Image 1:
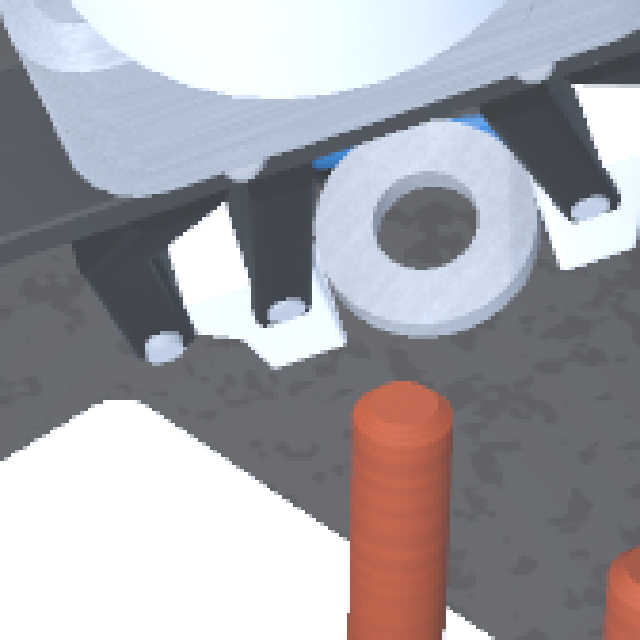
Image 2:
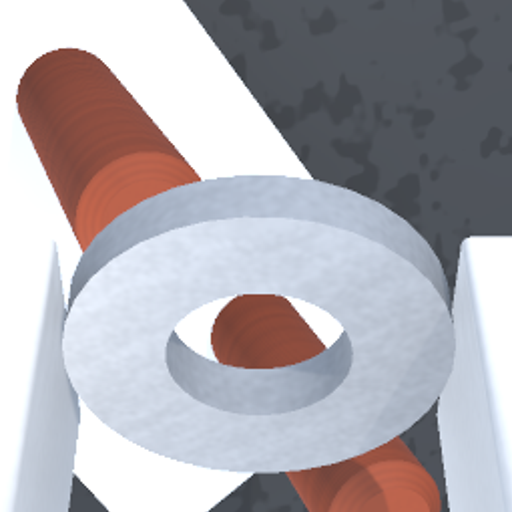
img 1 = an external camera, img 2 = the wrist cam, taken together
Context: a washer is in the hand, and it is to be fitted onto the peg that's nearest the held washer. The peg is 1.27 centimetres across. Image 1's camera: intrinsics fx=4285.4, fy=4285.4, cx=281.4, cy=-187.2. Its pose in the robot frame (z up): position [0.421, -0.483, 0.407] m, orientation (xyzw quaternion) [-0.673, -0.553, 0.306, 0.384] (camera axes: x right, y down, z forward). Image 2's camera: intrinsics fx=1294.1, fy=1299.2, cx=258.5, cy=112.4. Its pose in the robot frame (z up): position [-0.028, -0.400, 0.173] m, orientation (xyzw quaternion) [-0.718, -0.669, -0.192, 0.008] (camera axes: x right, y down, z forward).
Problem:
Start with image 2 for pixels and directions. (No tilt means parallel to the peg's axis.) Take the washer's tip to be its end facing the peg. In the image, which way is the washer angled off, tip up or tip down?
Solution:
Tip up
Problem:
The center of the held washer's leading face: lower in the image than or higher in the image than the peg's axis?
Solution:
higher
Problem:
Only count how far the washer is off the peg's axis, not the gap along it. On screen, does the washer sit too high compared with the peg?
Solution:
Yes
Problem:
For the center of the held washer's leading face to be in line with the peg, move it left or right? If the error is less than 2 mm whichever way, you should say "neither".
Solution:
left
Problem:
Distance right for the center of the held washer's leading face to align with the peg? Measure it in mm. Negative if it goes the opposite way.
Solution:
-2.9
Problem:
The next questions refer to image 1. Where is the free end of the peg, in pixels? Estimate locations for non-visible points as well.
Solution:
[403, 403]
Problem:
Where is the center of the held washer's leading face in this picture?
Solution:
[430, 235]
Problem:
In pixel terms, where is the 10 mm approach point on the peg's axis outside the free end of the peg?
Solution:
[406, 340]
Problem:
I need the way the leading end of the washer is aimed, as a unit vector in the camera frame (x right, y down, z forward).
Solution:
[0.17, 0.50, 0.85]
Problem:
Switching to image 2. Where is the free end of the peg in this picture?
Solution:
[149, 226]
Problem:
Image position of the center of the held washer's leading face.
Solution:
[259, 311]
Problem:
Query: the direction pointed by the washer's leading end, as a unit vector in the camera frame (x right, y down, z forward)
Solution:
[0.00, -0.64, 0.77]
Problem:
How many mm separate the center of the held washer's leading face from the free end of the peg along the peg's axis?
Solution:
24.6 mm
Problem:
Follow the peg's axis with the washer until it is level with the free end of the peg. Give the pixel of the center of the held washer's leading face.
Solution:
[180, 205]
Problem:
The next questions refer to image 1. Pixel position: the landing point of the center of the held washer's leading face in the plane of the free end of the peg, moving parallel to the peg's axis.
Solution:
[424, 392]
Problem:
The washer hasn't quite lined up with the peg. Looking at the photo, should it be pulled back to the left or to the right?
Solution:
It should be pulled back to the left.
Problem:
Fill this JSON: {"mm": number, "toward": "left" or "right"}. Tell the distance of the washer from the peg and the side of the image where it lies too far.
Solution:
{"mm": 2.5, "toward": "right"}
